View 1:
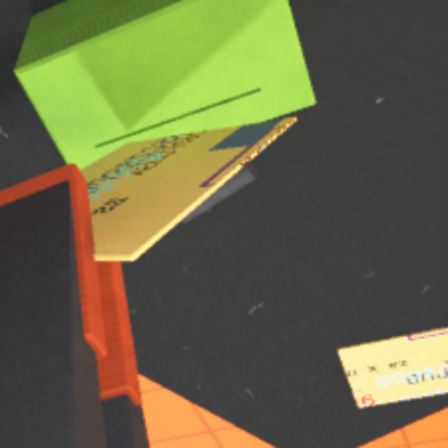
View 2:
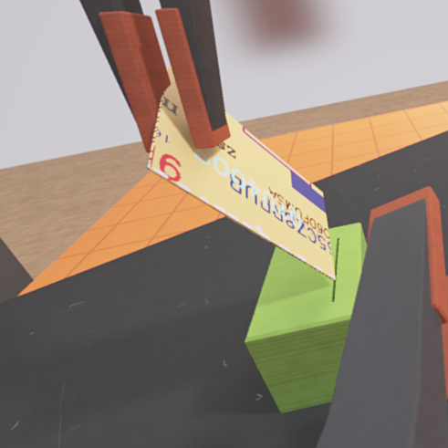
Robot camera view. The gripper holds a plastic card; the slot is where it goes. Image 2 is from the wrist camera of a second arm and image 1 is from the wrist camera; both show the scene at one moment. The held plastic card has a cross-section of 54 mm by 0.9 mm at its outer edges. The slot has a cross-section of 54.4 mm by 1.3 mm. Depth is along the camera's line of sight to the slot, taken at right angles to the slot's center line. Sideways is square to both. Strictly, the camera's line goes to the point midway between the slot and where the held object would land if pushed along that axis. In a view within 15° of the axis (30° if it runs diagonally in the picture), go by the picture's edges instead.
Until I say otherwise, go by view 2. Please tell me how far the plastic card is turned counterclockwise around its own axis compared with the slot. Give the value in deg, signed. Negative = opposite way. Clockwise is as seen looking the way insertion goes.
-1
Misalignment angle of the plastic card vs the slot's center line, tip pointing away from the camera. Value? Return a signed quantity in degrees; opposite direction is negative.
20
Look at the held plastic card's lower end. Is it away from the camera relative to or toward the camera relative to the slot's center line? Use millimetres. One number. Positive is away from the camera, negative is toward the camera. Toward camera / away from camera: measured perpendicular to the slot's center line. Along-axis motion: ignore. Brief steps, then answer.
View 2: tip at (328, 233), slot at (335, 266)
View 1: tip at (204, 132), slot at (173, 119)
Let g be the gap along the axis, d the offset away from view 2's camera, and s the offset to the right in view 2
s ≈ 1.3 mm
In view 2 it looks 16.0 mm out along the axis: 0.85 g + 0.52 d = 16.0
In view 1 it looks 8.4 mm across the axis (right is positive): 0.89 d + 0.45 s = 8.4
Solving: g = 13.5 mm, d = 8.8 mm
So: 8.8
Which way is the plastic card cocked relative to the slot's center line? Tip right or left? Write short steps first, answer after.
Tip at (328, 233)
50 mm back along its center line: (246, 174)
If it were straight, that would be at (295, 131)
The difference has a component of 58.2 px left
At about 2.61 px/mm, that's 58.2 / 2.61 = 22.3 mm
Its rear end leans asin(22.3 / 50) = 26° that way, so its tip points right
So: right
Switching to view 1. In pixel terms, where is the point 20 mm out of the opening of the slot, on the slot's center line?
(177, 155)
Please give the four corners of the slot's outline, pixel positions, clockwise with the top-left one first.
(97, 144), (256, 88), (257, 92), (98, 147)
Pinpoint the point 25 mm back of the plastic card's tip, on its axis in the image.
(164, 159)
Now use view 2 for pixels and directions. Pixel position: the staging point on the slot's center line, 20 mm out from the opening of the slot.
(324, 230)
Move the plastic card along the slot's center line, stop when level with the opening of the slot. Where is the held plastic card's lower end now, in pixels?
(335, 256)
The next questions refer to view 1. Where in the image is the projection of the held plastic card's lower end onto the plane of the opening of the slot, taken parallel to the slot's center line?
(200, 108)
